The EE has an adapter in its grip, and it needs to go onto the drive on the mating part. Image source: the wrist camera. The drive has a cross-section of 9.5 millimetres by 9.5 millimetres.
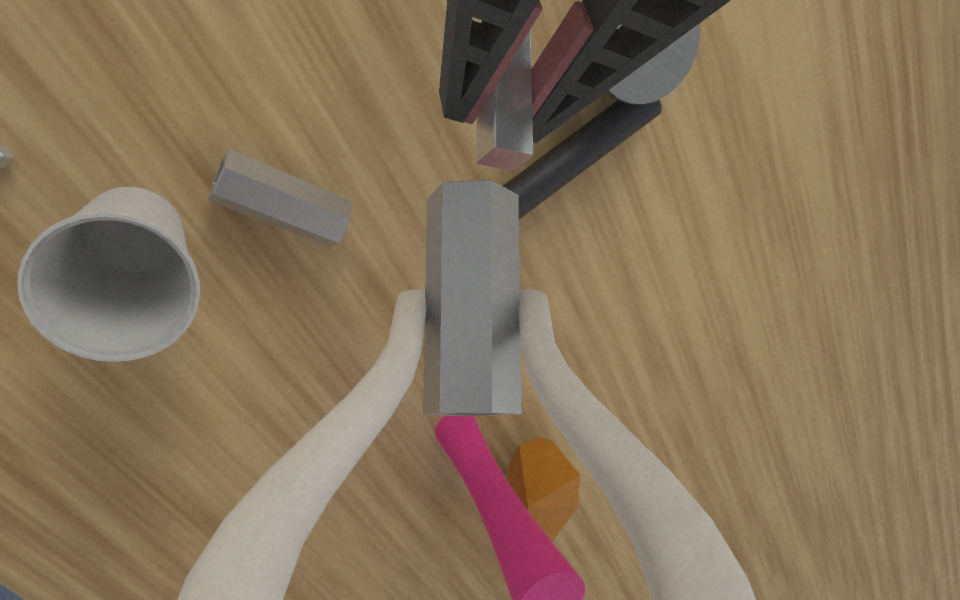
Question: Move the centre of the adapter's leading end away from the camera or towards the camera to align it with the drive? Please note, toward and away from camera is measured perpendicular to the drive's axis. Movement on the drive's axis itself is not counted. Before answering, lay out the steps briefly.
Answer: Leading end at (472, 195), drive at (504, 159)
Gap along the axis ≈ 7.9 mm
Pushed straight on, it lands at (472, 161)
Its miss has a component of 2.0 px away from the camera
Scale that way ≈ 1.92 px/mm
Offset = 2.0 / 1.92 = 1.0 mm
Answer: Towards
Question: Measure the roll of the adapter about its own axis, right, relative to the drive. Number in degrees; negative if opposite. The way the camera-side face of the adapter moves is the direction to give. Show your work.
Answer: Across its leading end, its midline runs from (434, 189) to (508, 201)
Matched to the drive, that would run from (435, 189) to (507, 201)
So it's rolled about 2° left
Answer: -2
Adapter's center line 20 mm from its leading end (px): (472, 285)
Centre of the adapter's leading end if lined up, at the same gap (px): (504, 193)
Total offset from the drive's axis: 7.1 mm
